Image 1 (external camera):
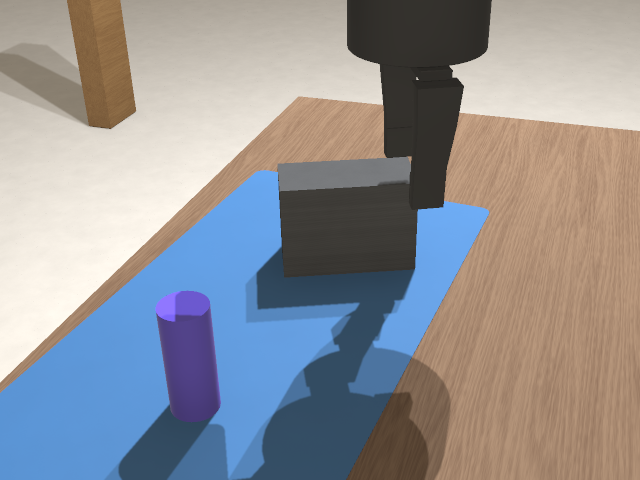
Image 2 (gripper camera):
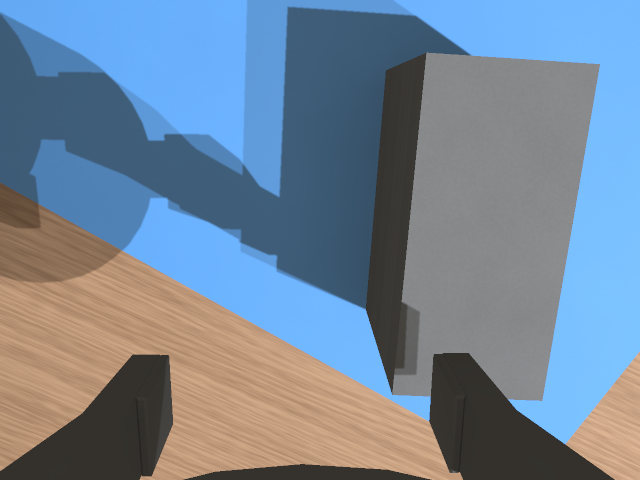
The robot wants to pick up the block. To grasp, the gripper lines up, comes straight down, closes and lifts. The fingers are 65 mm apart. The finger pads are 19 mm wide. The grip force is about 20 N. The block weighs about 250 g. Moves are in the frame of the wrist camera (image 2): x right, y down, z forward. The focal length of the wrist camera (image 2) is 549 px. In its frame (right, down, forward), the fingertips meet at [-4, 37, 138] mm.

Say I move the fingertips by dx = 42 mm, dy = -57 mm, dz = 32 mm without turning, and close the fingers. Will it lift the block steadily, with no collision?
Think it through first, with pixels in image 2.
Open fingertips: [337, 174] and [546, 176]
Their height above the table: 43 mm
Way in: clear.
The fingers overlap it by 26 mm from their tips.
Width at the pads: 44 mm
Once gripped, the pads press on it head-on.
Weight: about 250 g
Center of mass: [454, 216], 14 mm horizontally from the middle of where it's gripped
The pads can hold that.
Answer: Yes
